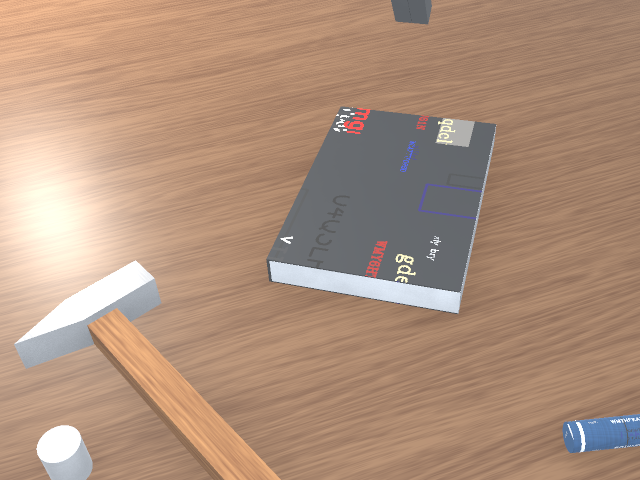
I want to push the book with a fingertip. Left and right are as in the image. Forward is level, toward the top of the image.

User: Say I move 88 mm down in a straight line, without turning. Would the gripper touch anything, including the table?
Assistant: No
